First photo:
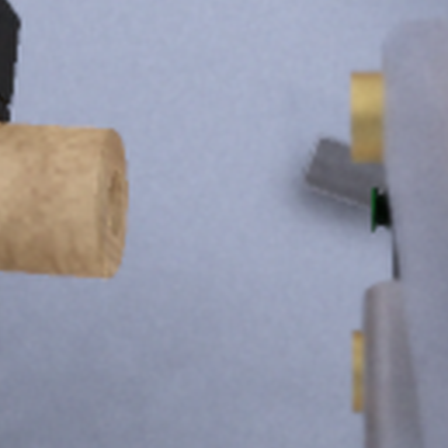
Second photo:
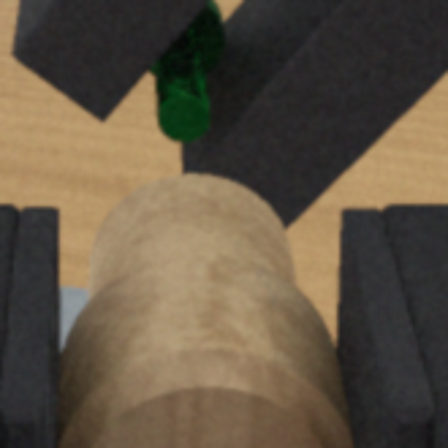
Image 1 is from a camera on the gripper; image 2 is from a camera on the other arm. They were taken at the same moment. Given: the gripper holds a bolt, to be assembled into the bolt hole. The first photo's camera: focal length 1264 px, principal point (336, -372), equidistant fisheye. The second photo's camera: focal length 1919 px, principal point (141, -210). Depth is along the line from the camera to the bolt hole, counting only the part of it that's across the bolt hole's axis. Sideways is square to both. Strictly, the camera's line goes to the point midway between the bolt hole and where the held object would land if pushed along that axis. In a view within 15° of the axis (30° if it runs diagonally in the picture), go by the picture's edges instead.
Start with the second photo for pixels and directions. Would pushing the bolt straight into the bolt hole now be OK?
Yes. It's lined up and straight, so guide it straight in.
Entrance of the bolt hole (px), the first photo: (115, 203)
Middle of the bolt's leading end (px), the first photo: (371, 209)
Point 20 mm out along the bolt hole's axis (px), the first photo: (362, 208)
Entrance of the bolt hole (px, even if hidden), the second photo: (190, 263)
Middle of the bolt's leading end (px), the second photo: (183, 119)
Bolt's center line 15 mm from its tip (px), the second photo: (178, 40)
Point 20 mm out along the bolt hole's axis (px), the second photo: (181, 126)
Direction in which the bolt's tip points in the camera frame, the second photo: [0.01, 0.26, -0.97]
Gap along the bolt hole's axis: 2.07 cm
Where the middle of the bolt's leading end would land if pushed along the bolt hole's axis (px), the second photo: (193, 260)
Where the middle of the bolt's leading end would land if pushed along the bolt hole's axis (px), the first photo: (115, 205)
